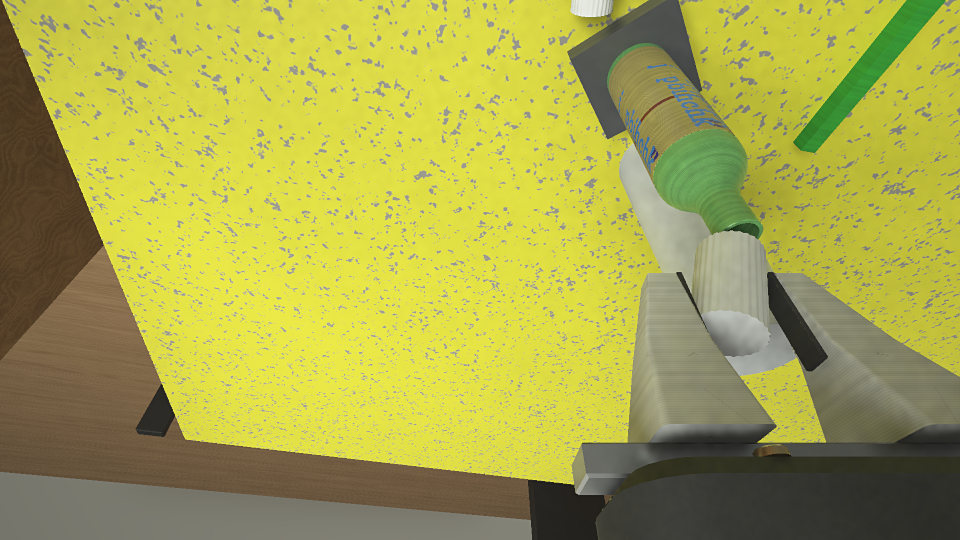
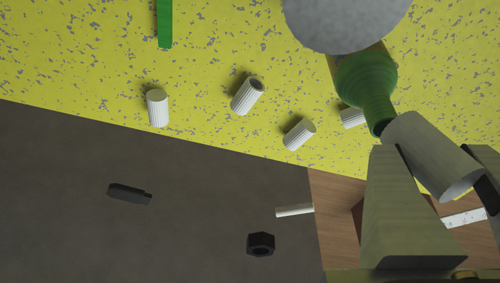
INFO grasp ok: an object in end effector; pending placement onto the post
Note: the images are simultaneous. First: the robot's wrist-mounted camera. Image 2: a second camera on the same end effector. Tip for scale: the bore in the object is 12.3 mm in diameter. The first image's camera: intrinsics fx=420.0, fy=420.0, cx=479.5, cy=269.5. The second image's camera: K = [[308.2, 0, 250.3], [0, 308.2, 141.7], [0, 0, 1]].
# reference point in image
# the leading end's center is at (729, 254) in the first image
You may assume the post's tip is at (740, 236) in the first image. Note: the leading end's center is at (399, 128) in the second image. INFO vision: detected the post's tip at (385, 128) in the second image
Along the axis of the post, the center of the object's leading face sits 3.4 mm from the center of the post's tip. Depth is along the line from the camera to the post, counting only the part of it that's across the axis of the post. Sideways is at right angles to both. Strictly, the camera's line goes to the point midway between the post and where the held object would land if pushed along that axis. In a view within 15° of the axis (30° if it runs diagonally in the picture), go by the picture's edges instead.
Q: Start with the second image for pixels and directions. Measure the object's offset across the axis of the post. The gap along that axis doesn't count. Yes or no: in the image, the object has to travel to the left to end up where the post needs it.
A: Yes

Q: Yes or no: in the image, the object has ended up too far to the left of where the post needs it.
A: No

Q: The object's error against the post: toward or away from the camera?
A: Toward

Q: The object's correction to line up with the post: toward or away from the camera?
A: Away

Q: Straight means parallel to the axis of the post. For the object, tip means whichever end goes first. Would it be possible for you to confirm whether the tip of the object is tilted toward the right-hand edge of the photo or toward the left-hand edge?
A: It is tilted toward the left-hand edge.
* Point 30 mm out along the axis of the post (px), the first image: (796, 324)
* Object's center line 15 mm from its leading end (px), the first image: (728, 292)
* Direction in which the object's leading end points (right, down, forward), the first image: [0.39, -0.68, 0.62]
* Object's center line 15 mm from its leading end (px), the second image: (429, 156)
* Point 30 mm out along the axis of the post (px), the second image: (413, 193)
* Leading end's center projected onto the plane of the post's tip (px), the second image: (396, 121)
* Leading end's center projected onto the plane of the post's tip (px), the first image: (724, 246)
